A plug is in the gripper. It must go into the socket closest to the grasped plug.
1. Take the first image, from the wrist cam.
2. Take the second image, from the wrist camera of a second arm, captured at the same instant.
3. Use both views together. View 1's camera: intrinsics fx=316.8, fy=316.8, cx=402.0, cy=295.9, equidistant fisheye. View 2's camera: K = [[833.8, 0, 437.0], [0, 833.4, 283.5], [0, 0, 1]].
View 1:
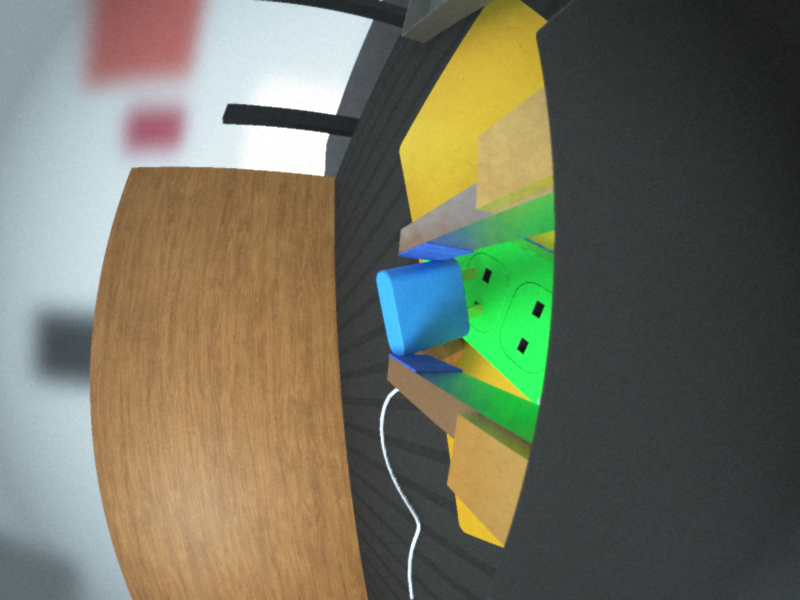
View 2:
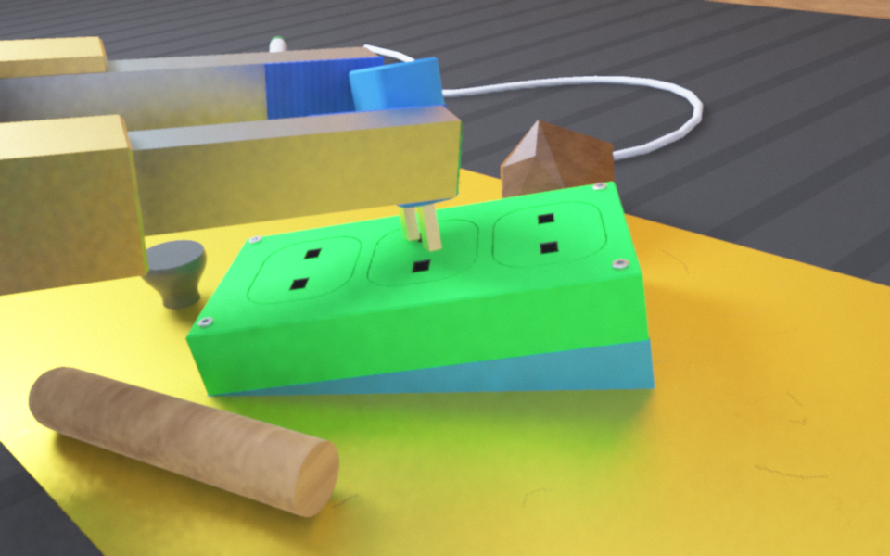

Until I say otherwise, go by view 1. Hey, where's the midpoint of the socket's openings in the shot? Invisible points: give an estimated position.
(481,292)

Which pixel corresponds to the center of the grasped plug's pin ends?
(478,290)

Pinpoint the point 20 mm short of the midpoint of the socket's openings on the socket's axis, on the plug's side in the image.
(456,293)

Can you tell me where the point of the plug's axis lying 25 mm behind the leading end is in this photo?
(443,300)

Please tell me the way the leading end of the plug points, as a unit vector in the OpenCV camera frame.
[0.89, -0.22, 0.40]

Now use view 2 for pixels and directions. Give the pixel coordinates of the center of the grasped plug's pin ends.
(422,244)

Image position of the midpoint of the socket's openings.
(424,250)

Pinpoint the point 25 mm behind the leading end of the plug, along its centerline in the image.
(408,169)

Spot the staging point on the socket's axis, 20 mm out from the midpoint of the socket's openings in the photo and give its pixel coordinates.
(411,195)

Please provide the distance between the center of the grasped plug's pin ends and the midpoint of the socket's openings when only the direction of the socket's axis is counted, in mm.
2.9

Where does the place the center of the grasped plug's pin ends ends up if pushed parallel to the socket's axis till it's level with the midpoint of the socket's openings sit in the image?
(423,252)

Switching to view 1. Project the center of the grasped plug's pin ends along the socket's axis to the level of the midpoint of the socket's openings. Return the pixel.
(482,290)

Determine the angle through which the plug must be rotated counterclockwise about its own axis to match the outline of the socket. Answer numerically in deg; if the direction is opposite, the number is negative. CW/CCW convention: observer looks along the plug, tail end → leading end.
-25.7

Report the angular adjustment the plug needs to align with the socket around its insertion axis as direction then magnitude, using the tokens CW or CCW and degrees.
CW 25.7

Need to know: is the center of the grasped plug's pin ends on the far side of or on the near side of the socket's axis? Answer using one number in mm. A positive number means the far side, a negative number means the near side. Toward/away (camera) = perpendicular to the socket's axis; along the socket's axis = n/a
-0.5

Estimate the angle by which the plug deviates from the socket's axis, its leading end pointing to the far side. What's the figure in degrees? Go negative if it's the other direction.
-6.4

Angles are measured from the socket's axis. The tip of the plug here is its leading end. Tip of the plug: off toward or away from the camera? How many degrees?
Toward, 6.4°

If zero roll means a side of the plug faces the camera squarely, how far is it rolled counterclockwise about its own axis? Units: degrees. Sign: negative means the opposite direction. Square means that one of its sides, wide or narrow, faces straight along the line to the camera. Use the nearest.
-10.6

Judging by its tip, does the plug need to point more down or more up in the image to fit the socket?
down

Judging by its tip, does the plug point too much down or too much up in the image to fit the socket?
up
